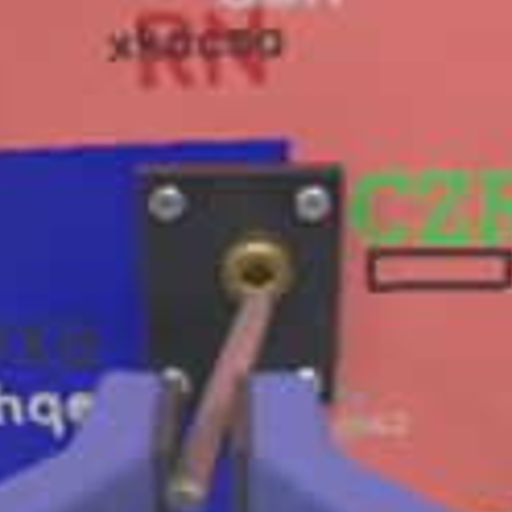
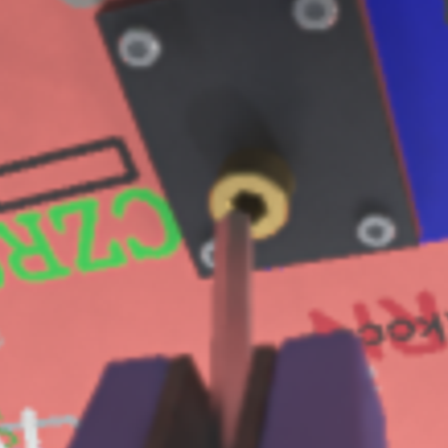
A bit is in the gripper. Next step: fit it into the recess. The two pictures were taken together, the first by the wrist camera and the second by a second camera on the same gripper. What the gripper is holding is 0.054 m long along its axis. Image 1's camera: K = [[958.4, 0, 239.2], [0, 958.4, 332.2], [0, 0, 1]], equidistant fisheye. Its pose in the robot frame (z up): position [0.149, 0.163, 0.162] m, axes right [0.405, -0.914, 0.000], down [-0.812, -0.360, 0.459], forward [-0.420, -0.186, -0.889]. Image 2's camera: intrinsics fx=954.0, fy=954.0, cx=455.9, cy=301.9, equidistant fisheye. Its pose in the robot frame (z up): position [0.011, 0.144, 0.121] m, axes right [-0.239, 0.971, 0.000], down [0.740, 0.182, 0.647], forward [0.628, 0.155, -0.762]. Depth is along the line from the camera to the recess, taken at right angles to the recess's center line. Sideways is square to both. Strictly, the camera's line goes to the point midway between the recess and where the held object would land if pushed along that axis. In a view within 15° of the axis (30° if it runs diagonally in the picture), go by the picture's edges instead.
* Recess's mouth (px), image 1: (257, 276)
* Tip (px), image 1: (258, 304)
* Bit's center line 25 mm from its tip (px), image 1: (230, 379)
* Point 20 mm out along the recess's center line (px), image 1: (259, 330)
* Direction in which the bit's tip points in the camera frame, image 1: [0.18, -0.46, 0.87]
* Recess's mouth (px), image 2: (247, 207)
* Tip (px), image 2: (234, 223)
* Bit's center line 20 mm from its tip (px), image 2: (232, 317)
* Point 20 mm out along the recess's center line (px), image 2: (220, 299)
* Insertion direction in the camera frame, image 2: [0.00, -0.65, 0.76]
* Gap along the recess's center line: 6.7 mm
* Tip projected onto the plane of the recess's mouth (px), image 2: (242, 195)
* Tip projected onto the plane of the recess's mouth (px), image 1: (258, 287)

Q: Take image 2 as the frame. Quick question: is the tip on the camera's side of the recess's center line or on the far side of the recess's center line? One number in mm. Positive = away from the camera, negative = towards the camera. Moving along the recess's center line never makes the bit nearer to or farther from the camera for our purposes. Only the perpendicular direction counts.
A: -1.7

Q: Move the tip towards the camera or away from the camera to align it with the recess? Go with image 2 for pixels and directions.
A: Away

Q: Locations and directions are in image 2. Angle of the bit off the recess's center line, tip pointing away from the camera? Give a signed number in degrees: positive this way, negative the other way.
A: 5.7

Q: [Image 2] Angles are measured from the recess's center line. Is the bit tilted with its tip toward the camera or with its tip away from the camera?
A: It's tilted 5.7° with its tip away from the camera.

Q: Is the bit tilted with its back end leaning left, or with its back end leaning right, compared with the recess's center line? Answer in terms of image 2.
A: Right

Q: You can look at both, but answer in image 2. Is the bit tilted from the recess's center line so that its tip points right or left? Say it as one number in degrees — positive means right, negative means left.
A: -8.7

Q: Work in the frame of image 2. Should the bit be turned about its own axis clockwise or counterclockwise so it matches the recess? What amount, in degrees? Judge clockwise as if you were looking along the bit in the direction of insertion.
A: Can't tell exactly from this view: probably between 14.0° clockwise and 20.0° counterclockwise. I'd look again from closer, or from another side.
